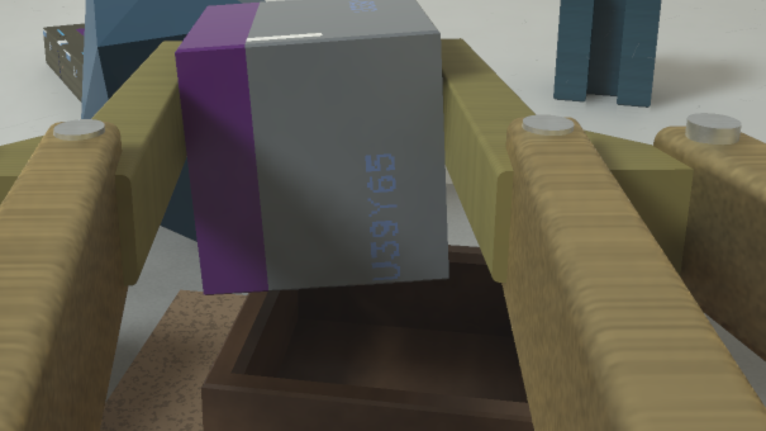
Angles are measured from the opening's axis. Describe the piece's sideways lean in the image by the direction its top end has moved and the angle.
Left, 3.8°

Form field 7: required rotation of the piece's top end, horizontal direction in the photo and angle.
Right, 3.8°

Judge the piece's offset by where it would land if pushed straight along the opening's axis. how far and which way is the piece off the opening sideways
11 mm left

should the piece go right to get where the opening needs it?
yes

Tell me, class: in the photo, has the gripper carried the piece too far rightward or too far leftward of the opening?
It has carried it too far leftward.

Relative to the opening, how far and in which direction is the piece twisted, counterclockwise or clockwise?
It's twisted 10.2° counterclockwise.

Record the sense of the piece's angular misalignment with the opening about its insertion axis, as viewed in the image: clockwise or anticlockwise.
anticlockwise

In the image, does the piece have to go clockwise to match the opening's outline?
Yes.

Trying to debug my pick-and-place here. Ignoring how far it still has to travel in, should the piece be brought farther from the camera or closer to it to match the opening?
Closer

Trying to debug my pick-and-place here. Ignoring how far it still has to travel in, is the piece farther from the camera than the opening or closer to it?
Farther
